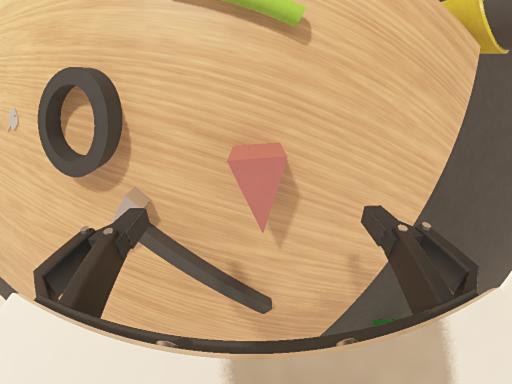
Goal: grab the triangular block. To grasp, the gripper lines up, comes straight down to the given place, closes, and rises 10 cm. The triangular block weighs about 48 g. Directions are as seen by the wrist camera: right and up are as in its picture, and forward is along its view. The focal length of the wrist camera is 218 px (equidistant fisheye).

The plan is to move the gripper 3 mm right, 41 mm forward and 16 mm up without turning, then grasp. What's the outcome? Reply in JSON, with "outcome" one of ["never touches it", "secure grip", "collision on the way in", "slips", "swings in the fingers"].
{"outcome": "never touches it"}

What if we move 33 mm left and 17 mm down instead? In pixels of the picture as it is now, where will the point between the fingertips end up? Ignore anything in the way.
(189, 249)

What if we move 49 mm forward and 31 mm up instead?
(255, 164)
